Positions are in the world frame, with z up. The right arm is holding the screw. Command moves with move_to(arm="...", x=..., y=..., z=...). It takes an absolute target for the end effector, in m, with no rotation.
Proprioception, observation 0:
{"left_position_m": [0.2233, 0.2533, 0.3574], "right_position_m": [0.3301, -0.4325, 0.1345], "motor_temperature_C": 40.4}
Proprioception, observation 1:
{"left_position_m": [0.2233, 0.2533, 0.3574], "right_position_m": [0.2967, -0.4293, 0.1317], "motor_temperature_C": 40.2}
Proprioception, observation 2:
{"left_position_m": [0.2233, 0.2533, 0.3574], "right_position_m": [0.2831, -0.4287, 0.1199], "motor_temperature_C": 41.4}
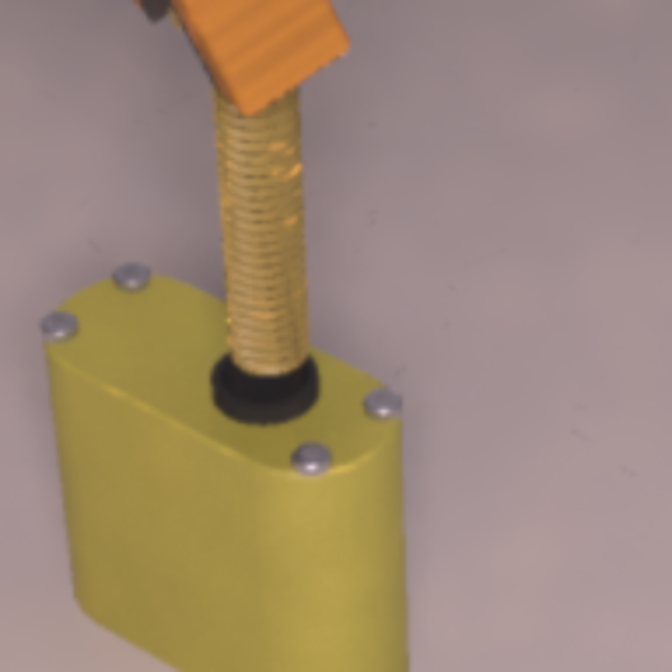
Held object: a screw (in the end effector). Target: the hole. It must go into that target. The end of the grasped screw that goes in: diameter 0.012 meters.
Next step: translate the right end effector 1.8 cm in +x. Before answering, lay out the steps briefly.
Now at [0.2831, -0.4287, 0.1199]
Move by [0.0180, 0.0000, 0.0000]
x: 0.2831 + 0.0180 = 0.3011
y: -0.4287 + 0.0000 = -0.4287
z: 0.1199 + 0.0000 = 0.1199
Final answer: move_to(arm="right", x=0.3011, y=-0.4287, z=0.1199)
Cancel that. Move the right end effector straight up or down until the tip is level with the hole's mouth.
move_to(arm="right", x=0.2831, y=-0.4287, z=0.1155)
